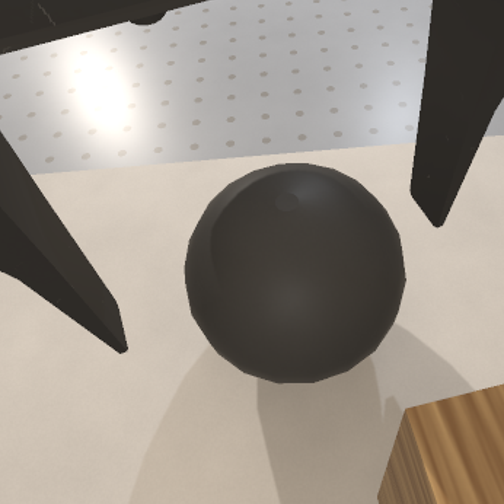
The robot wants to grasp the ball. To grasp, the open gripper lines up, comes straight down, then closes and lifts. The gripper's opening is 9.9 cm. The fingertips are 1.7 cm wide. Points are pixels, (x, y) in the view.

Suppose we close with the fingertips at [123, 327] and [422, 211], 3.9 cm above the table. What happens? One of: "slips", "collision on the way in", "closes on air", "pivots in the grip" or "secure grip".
secure grip
